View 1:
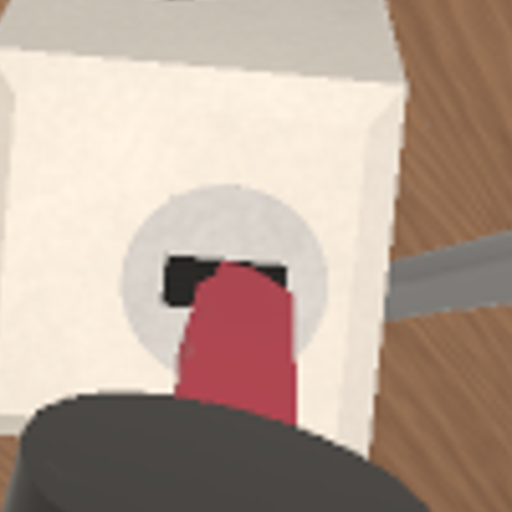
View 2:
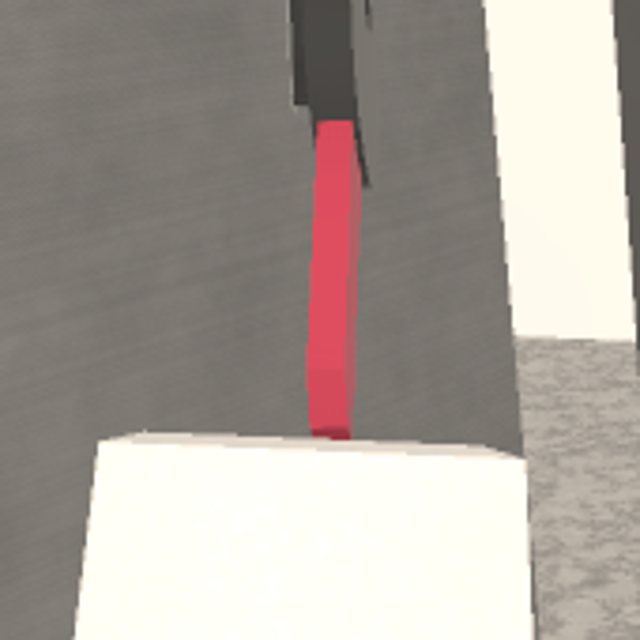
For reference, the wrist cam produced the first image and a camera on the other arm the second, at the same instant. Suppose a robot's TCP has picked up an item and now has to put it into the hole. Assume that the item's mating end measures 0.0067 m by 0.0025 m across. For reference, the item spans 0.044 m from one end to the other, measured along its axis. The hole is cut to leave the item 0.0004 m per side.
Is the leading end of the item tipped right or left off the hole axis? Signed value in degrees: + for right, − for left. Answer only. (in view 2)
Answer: 0
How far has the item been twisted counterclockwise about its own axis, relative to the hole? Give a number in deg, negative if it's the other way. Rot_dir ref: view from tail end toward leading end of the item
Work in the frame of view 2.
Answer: -9
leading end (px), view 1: (232, 284)
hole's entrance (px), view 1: (224, 285)
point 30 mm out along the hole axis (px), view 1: (214, 479)
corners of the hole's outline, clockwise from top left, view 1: (165, 254), (288, 265), (283, 316), (161, 305)
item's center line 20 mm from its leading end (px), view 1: (226, 408)
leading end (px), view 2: (330, 436)
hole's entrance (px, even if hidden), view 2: (300, 504)
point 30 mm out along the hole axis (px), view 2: (316, 151)
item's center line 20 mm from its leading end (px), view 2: (339, 201)
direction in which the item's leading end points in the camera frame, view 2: [-0.03, 0.82, -0.57]
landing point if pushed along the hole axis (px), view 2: (328, 502)
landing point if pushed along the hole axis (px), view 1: (233, 258)
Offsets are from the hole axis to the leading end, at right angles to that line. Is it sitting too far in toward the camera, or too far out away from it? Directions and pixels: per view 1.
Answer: Too far in toward the camera
